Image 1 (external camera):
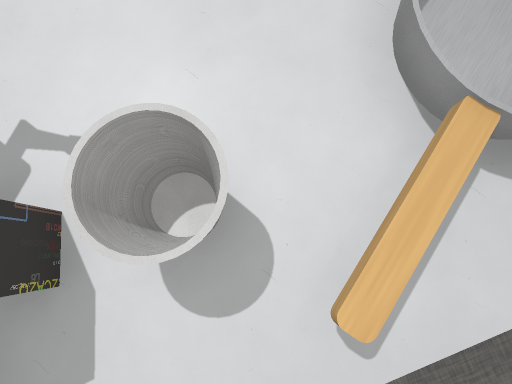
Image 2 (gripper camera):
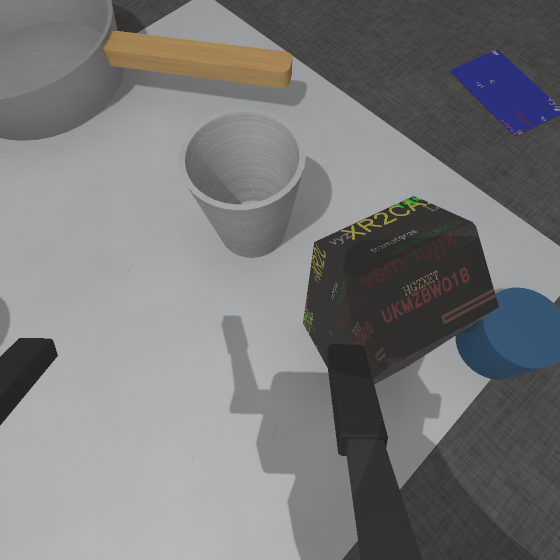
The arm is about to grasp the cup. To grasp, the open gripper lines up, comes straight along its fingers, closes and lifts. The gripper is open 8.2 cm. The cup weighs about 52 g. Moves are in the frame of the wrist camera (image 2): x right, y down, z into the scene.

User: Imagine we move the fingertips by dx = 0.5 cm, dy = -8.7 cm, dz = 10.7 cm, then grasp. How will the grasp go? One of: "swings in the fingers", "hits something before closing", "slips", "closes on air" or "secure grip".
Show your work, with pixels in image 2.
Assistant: Open fingertips: (170, 164) and (313, 165)
Their height above the table: 7.5 cm
Way in: clear.
The fingers overlap it by 1.0 cm from their tips.
Width at the pads: 6.9 cm
Once gripped, the pads press on it about 10° from head-on.
Weight: about 52 g
Center of mass: (248, 198)
The pads can hold that.
Answer: secure grip
